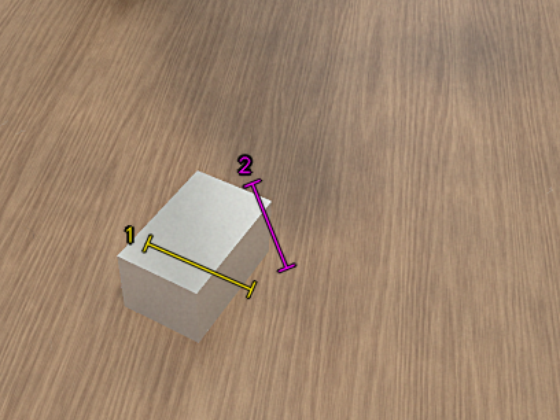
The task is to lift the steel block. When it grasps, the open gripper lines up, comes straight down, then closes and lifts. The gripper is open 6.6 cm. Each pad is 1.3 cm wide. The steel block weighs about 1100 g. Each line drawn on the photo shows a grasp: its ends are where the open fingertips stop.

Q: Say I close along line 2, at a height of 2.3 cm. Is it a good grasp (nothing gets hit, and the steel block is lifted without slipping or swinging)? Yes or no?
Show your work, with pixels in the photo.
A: Open fingertips: (252, 183) and (286, 268)
Way in: clear.
The fingers overlap it by 1.7 cm from their tips.
They meet a corner or a slope.
That's too steep for friction to hold.
Answer: No
